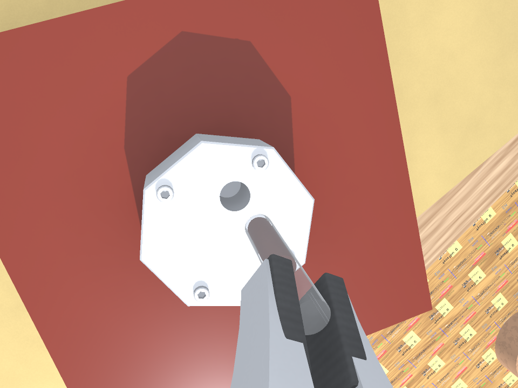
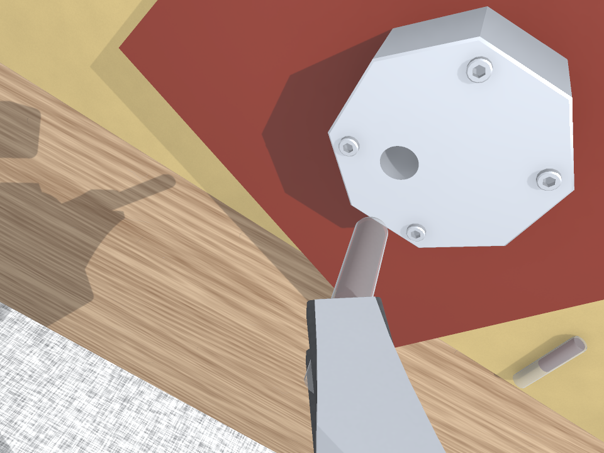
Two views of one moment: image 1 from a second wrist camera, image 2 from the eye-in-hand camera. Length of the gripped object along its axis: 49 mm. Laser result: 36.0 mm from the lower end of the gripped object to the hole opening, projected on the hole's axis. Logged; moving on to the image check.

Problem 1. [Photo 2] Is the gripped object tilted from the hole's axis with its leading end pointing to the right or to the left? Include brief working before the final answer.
Leading end at [371, 229]
20 mm back along its center line: [357, 279]
If it were straight, that would be at [351, 281]
The difference has a component of 5.1 px to the right
At about 4.35 px/mm, that's 5.1 / 4.35 = 1.2 mm
Its tail end leans asin(1.2 / 20) = 3° that way, so its leading end points to the left
Answer: Left
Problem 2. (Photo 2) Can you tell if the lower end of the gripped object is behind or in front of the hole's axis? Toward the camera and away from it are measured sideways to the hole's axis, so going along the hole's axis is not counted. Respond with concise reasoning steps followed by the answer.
Photo 2: leading end at [371, 229], hole at [399, 163]
Photo 1: leading end at [257, 225], hole at [235, 196]
Let g be the gap along the axis, d the offset away from photo 2's camera, and s the offset to the right in photo 2
s ≈ -0.3 mm
In photo 2 it looks 18.3 mm out along the axis: 0.55 g + 0.84 d = 18.3
In photo 1 it looks 11.8 mm out along the axis: 0.29 g - 0.89 d + 0.36 s = 11.8
Solving: g = 35.9 mm, d = -1.7 mm
Answer: In front
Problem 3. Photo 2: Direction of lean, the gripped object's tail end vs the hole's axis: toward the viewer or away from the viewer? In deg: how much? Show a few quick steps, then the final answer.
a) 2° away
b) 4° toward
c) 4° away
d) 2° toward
If it were straight, the gripped object would be seen about 41° from end-on
It's seen about 37° from end-on
Its tail end leans 41 - 37 = 4° toward the viewer, so its leading end points away from the viewer
Answer: b
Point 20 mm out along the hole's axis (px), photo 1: [244, 210]
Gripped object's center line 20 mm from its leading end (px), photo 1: [274, 254]
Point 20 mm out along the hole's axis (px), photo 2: [385, 199]
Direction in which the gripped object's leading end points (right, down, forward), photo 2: [0.27, -0.58, 0.77]
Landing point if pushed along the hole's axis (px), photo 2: [399, 159]
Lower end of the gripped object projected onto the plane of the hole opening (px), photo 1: [238, 197]
